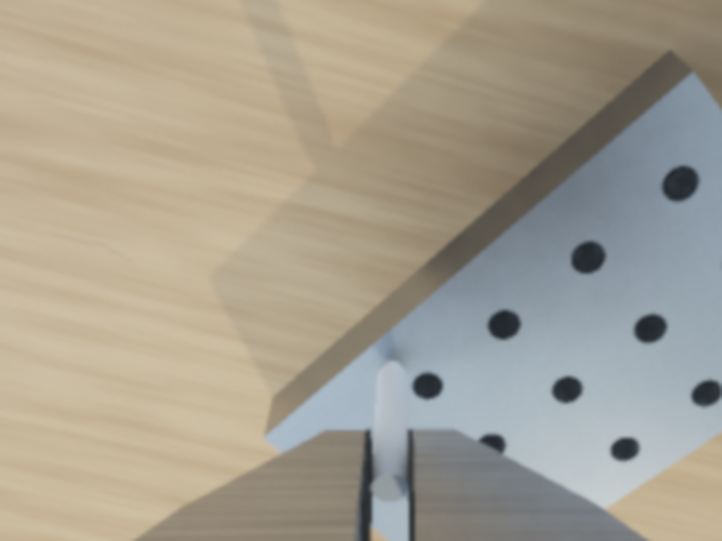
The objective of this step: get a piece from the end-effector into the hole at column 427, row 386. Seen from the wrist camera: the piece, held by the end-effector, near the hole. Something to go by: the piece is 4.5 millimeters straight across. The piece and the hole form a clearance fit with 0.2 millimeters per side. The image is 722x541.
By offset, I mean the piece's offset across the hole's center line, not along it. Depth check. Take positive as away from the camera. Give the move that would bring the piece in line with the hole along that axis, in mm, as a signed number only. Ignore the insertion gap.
+4

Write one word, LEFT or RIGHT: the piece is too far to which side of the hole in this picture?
LEFT

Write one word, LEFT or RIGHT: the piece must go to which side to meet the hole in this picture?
RIGHT
